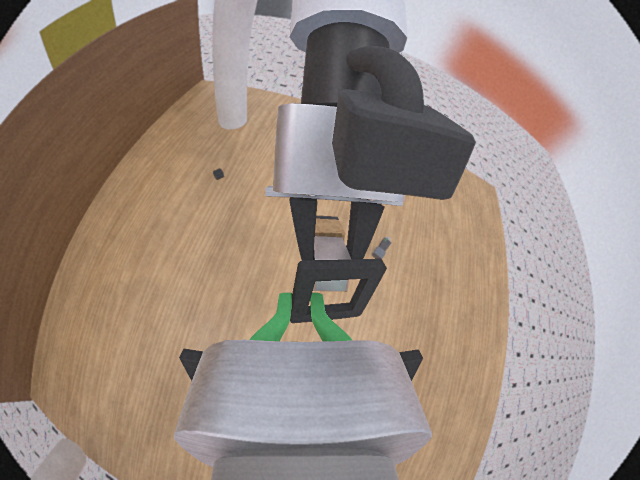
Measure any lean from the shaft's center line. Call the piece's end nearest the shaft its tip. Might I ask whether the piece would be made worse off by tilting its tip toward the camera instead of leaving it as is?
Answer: Yes

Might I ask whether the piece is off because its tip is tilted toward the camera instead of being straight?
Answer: Yes

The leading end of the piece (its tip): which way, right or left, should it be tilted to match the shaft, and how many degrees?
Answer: Right, 6°

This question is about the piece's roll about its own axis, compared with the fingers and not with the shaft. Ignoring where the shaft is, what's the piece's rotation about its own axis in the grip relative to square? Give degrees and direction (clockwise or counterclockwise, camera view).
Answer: 8° clockwise

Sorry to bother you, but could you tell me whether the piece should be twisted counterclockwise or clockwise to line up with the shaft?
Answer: Counterclockwise
